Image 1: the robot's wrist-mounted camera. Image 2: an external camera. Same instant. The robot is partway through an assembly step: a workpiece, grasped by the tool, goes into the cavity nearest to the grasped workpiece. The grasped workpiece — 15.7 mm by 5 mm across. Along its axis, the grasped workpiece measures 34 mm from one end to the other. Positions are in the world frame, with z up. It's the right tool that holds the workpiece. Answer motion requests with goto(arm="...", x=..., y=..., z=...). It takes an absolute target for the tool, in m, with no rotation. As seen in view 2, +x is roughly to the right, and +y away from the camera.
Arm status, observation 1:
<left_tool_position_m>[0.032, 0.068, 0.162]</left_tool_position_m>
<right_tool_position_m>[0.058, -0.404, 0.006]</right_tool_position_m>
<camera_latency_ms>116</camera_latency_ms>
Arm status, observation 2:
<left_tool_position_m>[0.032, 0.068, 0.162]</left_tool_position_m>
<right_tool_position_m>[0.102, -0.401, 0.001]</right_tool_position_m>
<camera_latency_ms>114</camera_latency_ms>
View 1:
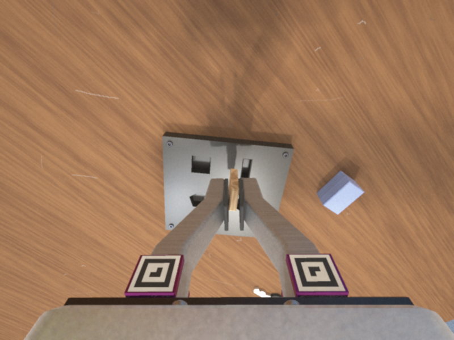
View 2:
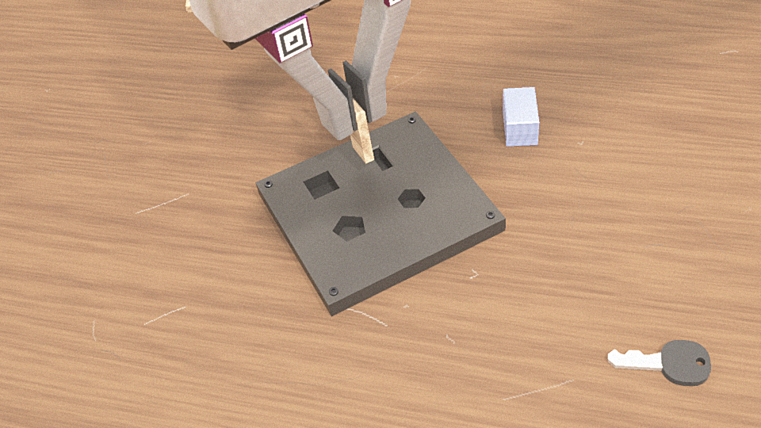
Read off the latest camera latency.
114 ms
